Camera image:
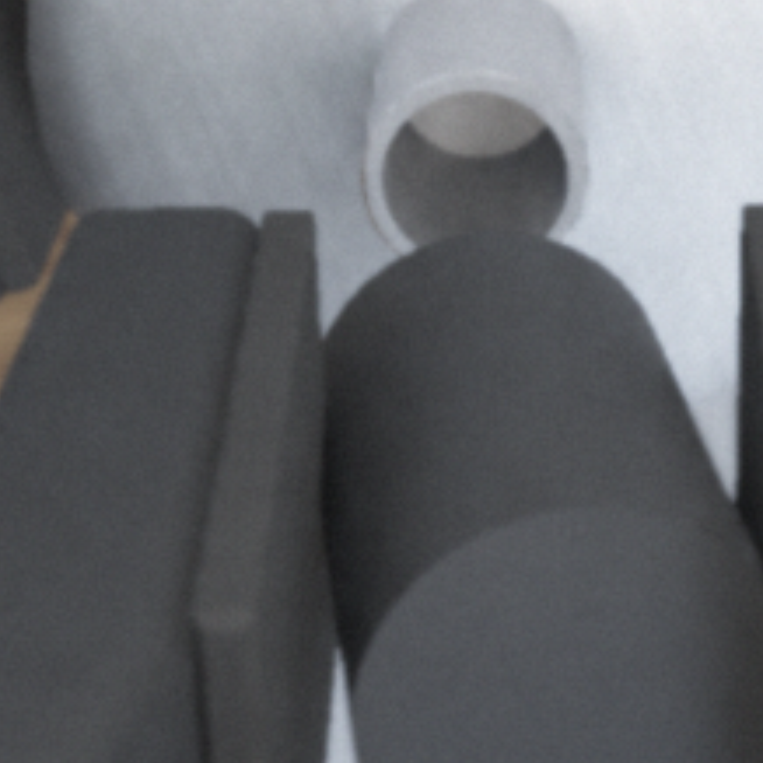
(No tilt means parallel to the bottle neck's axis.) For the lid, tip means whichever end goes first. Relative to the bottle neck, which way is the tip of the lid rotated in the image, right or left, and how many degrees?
Left, 8 degrees
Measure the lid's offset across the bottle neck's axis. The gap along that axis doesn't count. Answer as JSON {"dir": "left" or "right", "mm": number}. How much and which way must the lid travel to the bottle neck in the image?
{"dir": "left", "mm": 0.9}
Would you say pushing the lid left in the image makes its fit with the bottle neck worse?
No
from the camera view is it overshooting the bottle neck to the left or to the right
to the right
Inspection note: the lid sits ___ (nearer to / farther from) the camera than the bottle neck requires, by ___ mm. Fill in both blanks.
Farther from, 3.3 mm
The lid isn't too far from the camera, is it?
Yes, it is.
